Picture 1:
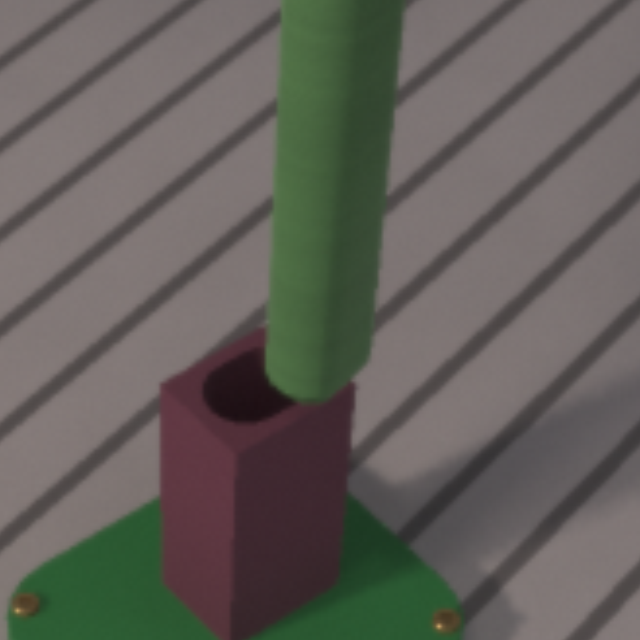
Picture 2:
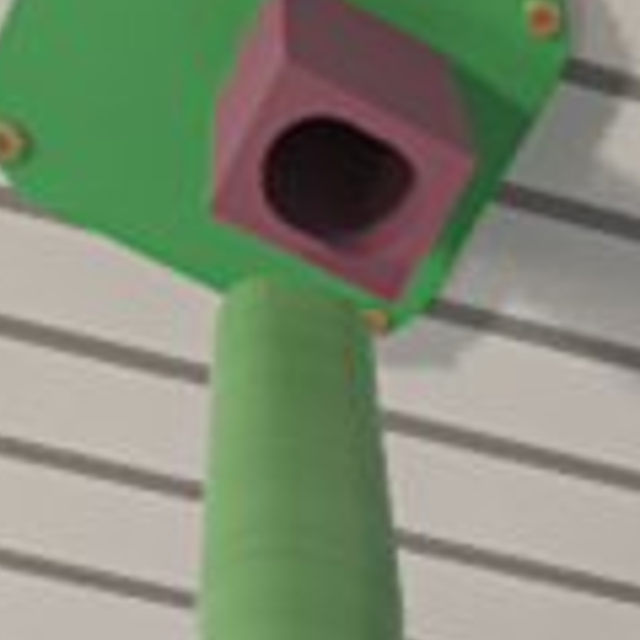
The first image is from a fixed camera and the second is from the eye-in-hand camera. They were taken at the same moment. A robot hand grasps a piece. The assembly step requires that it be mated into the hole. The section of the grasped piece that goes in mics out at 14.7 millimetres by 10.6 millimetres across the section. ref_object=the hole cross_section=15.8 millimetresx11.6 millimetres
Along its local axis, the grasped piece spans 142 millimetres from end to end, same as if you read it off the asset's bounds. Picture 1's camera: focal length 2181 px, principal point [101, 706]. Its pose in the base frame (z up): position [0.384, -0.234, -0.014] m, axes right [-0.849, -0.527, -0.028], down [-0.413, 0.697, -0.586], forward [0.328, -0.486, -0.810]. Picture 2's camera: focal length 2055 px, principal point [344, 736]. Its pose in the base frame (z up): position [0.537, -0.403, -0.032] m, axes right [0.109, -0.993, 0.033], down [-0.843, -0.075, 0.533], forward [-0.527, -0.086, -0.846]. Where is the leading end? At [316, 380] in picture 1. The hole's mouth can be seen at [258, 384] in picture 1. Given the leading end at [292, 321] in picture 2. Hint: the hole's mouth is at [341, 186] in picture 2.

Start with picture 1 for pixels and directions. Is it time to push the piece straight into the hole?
Not yet. Roll the piece 11 deg clockwise, as seen from its tail end. Move the piece 7.6 mm left and 7.9 mm away from the camera. Then push it straight in.

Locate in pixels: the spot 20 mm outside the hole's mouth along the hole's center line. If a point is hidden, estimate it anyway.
[262, 271]

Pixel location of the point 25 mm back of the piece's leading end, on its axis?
[327, 231]

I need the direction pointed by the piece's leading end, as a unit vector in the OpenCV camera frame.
[0.03, 0.58, 0.81]

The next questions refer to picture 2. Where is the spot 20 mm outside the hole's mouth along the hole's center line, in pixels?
[348, 256]

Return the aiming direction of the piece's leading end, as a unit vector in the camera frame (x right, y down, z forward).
[-0.03, -0.53, 0.85]

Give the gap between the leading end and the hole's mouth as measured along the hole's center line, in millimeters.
9.3

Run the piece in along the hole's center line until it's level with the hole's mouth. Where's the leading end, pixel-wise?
[291, 287]

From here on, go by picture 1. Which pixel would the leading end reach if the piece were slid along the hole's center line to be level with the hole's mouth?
[313, 430]
